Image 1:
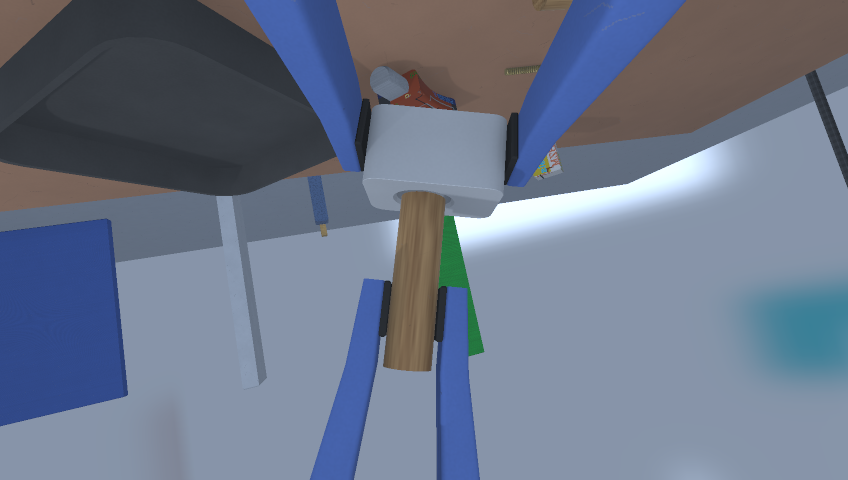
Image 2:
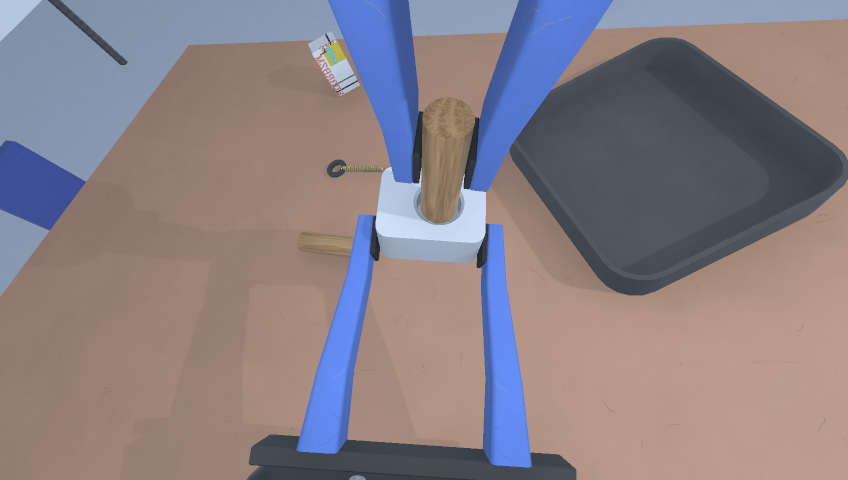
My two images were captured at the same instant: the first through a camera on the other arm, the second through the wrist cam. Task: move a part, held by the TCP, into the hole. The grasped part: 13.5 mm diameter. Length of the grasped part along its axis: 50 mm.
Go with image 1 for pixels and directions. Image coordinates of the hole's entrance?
(423, 200)
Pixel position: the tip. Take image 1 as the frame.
(423, 198)
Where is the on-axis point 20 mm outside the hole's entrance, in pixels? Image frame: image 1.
(417, 263)
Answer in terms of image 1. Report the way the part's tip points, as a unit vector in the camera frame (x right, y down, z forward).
[0.09, -0.97, 0.22]
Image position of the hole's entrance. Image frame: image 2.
(439, 202)
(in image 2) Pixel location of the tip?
(438, 207)
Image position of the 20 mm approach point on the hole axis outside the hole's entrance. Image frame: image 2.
(442, 173)
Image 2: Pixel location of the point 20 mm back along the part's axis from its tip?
(441, 178)
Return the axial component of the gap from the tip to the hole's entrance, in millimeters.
0.1 mm
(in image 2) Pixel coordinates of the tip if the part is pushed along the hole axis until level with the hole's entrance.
(438, 207)
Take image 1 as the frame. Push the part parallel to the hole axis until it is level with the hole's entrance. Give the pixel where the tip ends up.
(423, 198)
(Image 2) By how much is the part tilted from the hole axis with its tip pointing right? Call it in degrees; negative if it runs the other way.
0
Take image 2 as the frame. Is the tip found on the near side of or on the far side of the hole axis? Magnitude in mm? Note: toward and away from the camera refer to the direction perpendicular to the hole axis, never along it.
Near side, 2.2 mm
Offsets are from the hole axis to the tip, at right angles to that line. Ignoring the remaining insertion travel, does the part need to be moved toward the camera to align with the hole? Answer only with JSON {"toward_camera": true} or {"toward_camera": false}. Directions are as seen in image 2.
{"toward_camera": false}
